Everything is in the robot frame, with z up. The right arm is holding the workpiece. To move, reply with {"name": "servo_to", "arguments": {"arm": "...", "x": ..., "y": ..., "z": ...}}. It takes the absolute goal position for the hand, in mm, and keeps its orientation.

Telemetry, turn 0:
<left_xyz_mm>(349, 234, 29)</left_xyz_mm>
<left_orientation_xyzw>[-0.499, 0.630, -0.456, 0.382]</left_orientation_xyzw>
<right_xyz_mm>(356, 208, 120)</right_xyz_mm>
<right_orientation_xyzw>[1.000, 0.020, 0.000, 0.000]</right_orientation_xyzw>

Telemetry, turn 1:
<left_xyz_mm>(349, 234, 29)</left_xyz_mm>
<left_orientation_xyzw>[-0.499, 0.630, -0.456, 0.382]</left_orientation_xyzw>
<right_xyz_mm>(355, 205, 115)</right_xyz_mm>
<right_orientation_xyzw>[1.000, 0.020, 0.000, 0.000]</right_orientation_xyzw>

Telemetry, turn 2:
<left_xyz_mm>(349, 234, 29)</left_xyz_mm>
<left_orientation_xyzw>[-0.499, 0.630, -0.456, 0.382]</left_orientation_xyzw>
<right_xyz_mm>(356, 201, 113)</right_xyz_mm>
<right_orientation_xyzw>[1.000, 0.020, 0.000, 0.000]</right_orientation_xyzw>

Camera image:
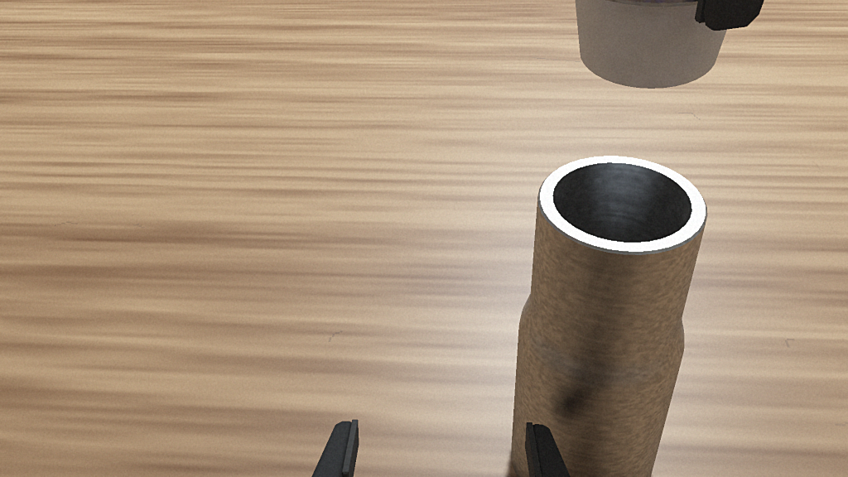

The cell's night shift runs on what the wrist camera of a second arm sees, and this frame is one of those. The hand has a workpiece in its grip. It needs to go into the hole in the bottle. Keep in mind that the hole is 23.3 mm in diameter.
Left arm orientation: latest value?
[-0.499, 0.630, -0.456, 0.382]

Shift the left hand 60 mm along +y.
{"name": "servo_to", "arguments": {"arm": "left", "x": 349, "y": 294, "z": 29}}

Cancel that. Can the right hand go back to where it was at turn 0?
{"name": "servo_to", "arguments": {"arm": "right", "x": 356, "y": 208, "z": 120}}
